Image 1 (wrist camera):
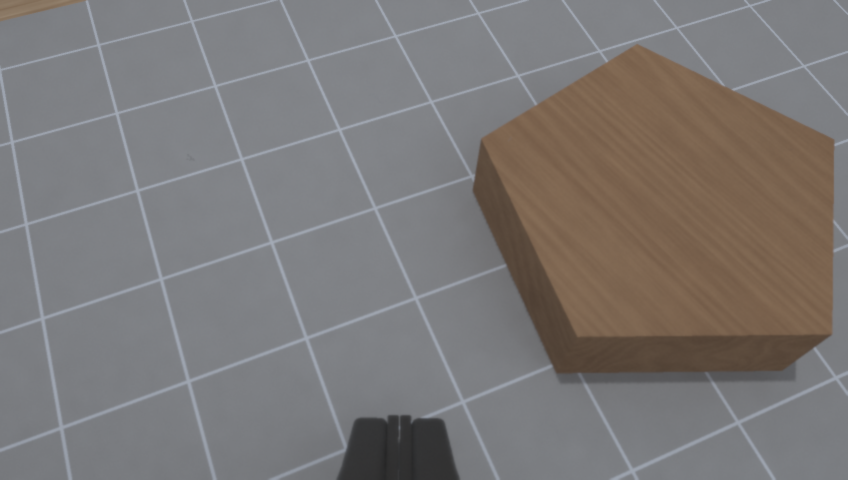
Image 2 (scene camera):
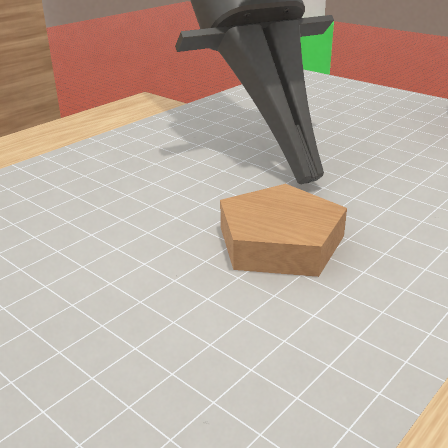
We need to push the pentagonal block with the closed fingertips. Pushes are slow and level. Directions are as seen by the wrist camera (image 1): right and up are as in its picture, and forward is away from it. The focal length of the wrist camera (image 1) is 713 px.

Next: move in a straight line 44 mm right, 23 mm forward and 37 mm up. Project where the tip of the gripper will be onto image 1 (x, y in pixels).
(596, 253)

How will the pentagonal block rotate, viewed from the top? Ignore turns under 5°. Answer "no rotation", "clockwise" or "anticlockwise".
no rotation
